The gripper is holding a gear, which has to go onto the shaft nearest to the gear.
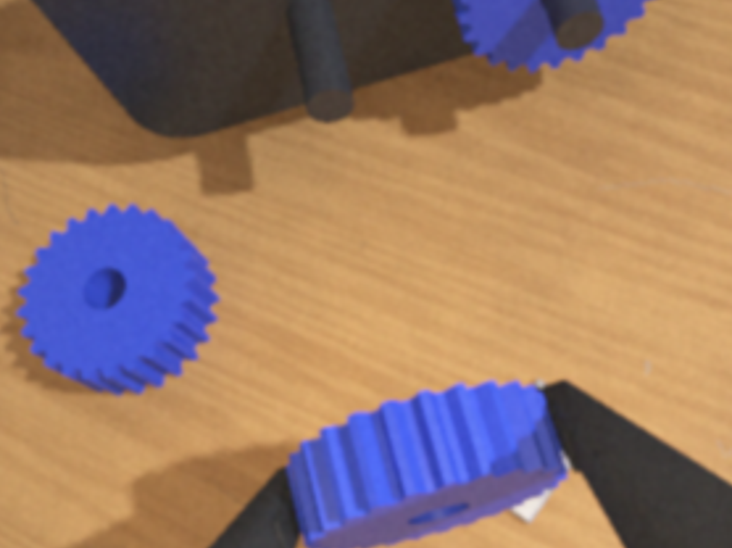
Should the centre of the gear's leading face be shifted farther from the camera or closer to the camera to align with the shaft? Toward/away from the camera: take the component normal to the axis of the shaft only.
Farther

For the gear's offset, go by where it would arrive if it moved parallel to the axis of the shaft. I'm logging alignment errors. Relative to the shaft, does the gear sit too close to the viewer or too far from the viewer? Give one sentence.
It sits too close to the viewer.

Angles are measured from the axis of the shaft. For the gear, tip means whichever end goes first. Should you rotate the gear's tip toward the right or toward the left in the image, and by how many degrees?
Toward the right, 3°

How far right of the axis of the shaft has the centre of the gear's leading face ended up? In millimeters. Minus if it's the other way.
+1.9

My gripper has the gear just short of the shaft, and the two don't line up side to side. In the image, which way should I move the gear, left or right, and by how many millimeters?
Left, 1.9 mm

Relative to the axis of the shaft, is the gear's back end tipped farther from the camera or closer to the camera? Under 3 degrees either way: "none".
none
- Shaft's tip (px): (330, 106)
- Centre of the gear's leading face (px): (416, 435)
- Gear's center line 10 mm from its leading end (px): (433, 495)
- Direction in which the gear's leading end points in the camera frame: [-0.27, -0.92, 0.29]
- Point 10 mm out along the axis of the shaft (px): (340, 150)

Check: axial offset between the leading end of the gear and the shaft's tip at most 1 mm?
No
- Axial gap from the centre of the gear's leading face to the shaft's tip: 68.8 mm
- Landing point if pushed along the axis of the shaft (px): (335, 84)
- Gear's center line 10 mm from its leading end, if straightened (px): (430, 495)
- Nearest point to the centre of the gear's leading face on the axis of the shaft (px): (407, 446)
